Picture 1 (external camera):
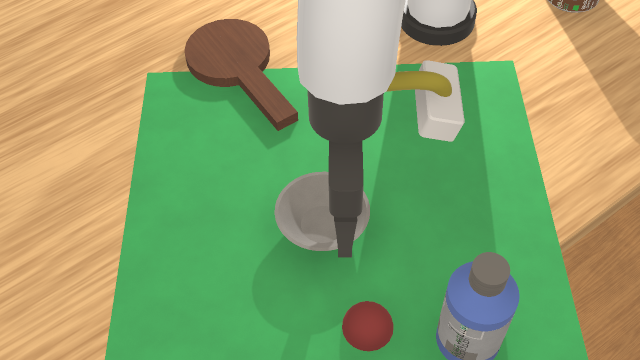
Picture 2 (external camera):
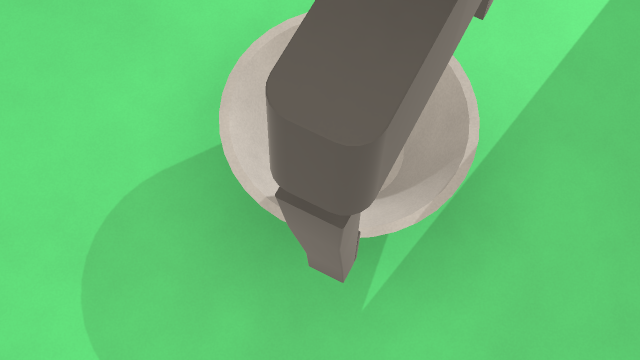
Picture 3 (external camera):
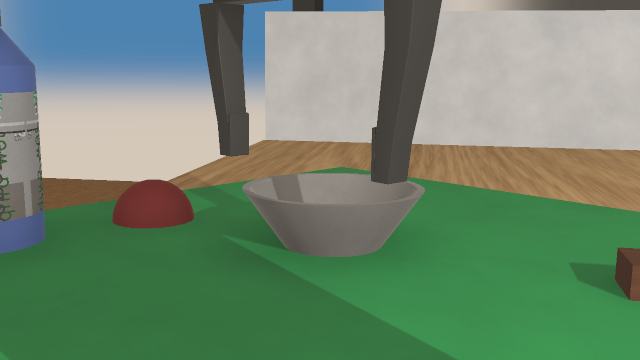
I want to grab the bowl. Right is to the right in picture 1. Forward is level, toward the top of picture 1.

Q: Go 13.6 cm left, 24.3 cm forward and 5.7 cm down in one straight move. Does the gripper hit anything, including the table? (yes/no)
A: yes
